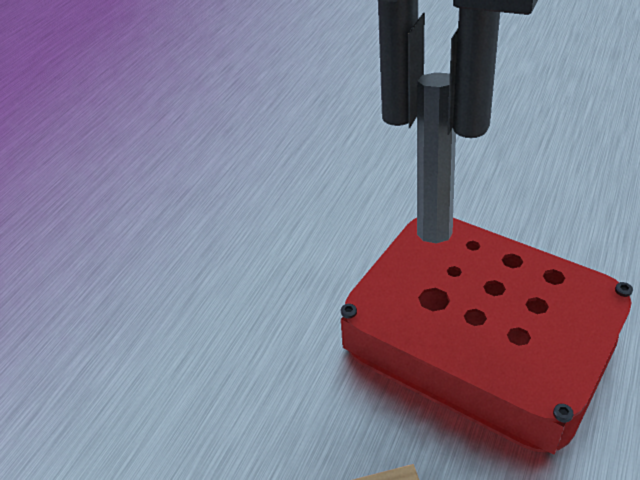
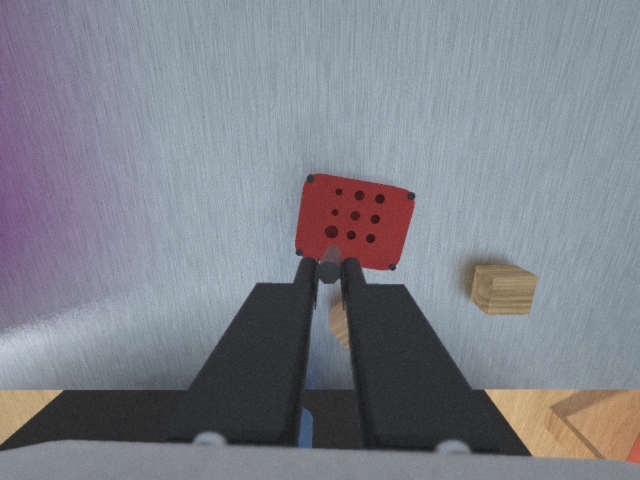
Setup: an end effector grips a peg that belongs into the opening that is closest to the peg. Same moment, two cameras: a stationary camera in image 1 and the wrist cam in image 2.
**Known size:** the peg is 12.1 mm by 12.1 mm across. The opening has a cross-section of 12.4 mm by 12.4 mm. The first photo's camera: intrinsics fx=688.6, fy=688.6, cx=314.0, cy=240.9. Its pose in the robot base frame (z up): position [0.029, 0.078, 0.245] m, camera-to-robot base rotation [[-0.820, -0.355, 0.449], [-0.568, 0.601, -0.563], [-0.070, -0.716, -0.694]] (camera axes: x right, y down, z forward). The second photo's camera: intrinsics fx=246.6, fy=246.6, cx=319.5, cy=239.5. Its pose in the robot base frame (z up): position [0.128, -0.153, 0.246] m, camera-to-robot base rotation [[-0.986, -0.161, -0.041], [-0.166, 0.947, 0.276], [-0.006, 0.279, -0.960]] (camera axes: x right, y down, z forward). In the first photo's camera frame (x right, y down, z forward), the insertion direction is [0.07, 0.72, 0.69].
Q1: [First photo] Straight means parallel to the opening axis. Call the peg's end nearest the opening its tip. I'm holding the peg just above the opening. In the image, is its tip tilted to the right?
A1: Yes
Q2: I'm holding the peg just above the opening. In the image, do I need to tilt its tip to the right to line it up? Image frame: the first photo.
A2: No
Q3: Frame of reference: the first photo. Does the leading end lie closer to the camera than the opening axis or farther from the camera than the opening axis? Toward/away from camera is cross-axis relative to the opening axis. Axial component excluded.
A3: closer
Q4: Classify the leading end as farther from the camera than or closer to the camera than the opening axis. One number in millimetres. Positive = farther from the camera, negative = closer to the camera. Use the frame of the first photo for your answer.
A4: -5.4
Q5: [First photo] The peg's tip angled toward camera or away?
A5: toward
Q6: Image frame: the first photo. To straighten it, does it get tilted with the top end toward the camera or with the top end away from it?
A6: Top toward
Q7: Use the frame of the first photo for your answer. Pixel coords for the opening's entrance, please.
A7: (434, 299)
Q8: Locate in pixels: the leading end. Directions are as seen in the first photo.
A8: (434, 233)
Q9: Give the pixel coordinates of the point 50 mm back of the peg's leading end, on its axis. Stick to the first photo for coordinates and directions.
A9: (436, 107)
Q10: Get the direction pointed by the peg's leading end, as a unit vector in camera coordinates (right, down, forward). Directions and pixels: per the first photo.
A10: [0.08, 0.83, 0.55]
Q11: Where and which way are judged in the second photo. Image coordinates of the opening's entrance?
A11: (331, 232)
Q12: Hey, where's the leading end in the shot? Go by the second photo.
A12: (333, 253)
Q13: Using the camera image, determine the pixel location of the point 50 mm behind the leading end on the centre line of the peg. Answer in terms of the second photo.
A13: (329, 268)
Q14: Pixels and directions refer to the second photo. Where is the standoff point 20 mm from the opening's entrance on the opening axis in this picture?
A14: (332, 237)
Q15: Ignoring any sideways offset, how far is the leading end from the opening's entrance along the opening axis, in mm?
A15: 42.9 mm
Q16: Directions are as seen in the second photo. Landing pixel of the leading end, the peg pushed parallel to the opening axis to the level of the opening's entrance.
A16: (331, 237)
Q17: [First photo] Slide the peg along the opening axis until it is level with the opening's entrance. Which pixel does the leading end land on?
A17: (429, 308)
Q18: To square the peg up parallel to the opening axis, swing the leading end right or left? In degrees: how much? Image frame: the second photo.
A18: left, 4°
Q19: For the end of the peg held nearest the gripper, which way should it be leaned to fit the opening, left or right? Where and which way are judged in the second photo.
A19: right
